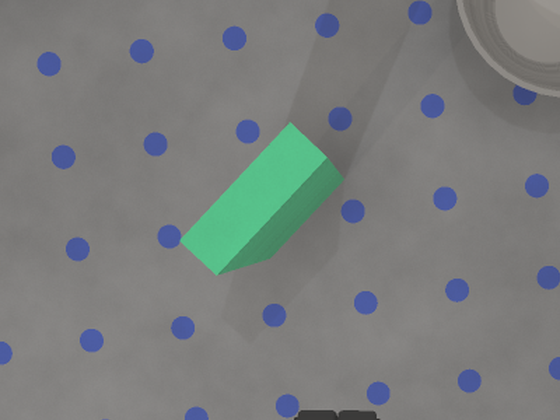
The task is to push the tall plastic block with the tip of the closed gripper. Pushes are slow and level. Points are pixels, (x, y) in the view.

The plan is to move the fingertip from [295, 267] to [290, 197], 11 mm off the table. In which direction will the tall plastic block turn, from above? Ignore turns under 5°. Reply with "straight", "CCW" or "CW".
CW
